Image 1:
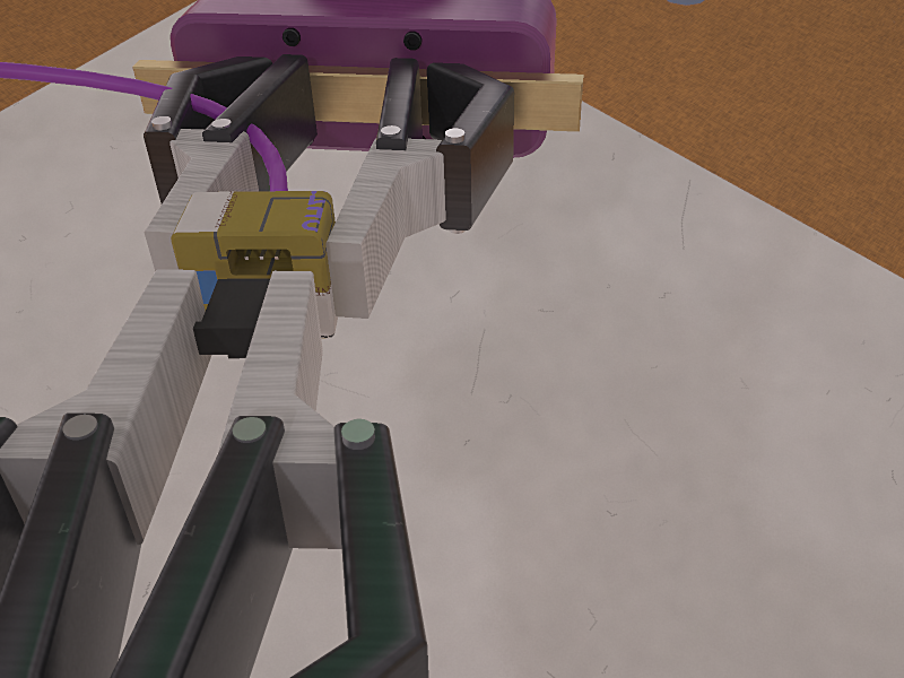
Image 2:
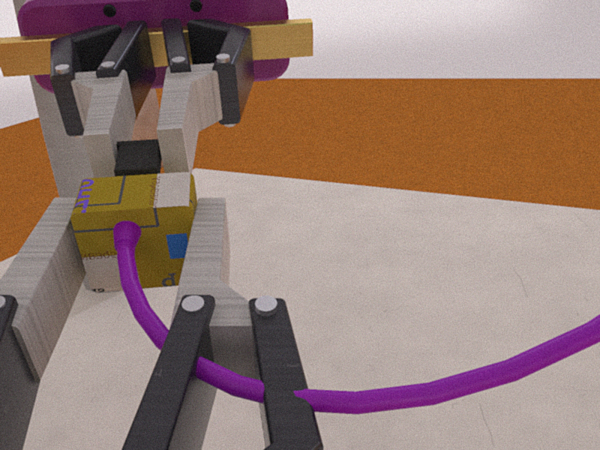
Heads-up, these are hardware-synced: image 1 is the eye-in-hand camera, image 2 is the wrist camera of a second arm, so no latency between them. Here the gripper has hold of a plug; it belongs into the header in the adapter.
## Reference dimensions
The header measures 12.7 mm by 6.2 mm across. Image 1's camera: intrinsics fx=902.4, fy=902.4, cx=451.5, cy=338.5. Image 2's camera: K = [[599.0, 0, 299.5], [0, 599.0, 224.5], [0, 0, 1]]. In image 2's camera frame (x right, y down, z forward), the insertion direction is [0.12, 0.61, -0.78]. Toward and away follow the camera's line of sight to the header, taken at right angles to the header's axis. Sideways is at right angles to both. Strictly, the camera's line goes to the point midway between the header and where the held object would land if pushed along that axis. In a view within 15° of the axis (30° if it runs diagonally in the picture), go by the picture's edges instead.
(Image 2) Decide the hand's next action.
It's lined up and straight, so guide it straight in.

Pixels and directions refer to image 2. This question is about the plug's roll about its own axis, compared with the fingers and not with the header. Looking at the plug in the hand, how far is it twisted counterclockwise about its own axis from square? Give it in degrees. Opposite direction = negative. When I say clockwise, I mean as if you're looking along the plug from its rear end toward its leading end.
1
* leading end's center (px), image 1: [251, 289]
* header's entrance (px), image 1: [260, 262]
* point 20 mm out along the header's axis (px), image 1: [239, 325]
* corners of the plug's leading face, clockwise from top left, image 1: [217, 277], [280, 277], [284, 301], [222, 301]
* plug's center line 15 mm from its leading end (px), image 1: [234, 339]
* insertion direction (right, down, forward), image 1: [0.03, -0.63, 0.77]
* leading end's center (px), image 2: [136, 177]
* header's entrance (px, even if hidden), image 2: [133, 195]
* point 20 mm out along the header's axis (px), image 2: [140, 156]
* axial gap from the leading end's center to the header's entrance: 9.0 mm
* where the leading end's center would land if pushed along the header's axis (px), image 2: [133, 195]
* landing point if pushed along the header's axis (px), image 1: [260, 262]

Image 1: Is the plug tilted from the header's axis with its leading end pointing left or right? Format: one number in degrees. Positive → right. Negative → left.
0

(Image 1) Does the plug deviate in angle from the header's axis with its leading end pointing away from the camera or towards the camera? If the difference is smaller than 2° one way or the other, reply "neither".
neither
